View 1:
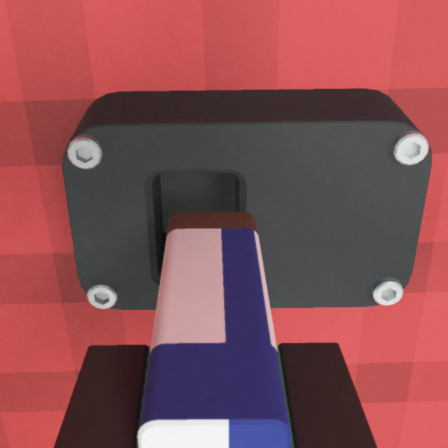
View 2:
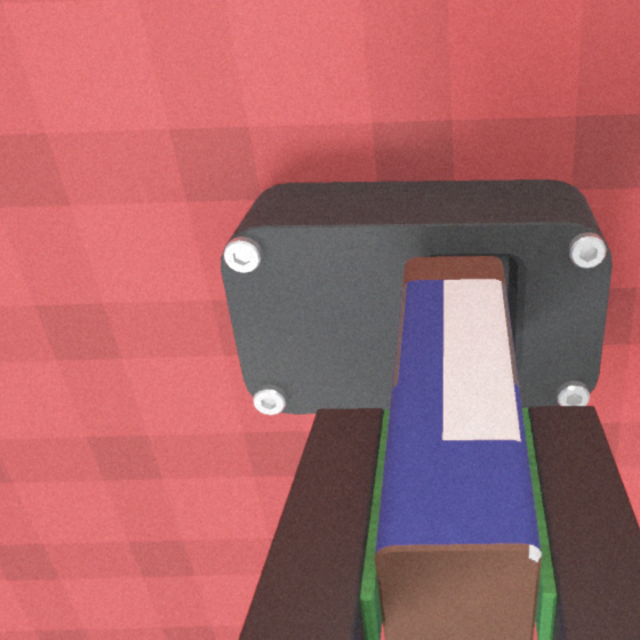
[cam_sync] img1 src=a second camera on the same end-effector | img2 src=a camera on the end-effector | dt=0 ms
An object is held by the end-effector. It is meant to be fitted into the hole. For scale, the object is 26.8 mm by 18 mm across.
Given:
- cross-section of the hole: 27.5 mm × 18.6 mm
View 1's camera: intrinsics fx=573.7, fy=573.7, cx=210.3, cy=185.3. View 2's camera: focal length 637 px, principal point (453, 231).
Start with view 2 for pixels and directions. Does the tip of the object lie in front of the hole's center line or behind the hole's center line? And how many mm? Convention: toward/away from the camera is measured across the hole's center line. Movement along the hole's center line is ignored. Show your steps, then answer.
View 2: leading end at (454, 314), hole at (471, 319)
View 1: leading end at (212, 268), hole at (196, 232)
Let g be the gap along the axis, d the offset away from view 2's camera, and s the offset to the right in view 2
s ≈ -3.3 mm
In view 2 it looks -1.1 mm out along the axis: 0.57 g + 0.82 d + 0.02 s = -1.1
In view 1 it looks 7.6 mm out along the axis: 0.53 g - 0.85 d + 0.06 s = 7.6
Solving: g = 6.0 mm, d = -5.4 mm
Final answer: In front, 5.4 mm
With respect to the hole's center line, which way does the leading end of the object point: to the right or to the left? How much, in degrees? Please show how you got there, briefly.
Leading end at (454, 314)
50 mm back along its center line: (458, 568)
If it were straight, that would be at (457, 550)
The difference has a component of 0.2 px to the right
At about 8.19 px/mm, that's 0.2 / 8.19 = 0.0 mm
Its back end leans asin(0.0 / 50) = 0° that way
Final answer: 0°
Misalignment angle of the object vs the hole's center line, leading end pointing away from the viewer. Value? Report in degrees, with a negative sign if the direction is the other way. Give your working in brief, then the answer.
If it were straight, the object would be seen about 34° from end-on
It's seen about 39° from end-on
Its back end leans 39 - 34 = 5° away from the viewer, so its leading end points toward the viewer
Final answer: -5
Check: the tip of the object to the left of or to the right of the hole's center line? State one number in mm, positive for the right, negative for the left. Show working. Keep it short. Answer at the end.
Leading end at (454, 314), hole at (471, 319)
Gap along the axis ≈ 5.9 mm
Pushed straight in, it lands at (454, 297)
Its miss has a component of 16.4 px to the left
Scale that way ≈ 4.98 px/mm
Offset = 16.4 / 4.98 = 3.3 mm
Final answer: -3.3
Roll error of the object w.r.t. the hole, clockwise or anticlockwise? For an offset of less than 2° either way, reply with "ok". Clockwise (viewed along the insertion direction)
ok
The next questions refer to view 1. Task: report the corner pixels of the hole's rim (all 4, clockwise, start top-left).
(150, 176), (240, 175), (238, 282), (157, 283)
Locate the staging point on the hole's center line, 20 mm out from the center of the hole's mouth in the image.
(195, 288)
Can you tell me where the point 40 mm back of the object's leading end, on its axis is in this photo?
(214, 408)
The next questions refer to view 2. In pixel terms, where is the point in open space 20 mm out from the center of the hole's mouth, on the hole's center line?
(474, 385)
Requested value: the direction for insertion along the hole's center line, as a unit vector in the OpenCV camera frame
[0.00, -0.46, 0.89]
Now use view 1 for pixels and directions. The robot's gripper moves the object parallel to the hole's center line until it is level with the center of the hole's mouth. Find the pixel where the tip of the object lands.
(212, 252)
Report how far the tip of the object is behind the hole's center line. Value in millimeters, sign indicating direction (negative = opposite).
5.3
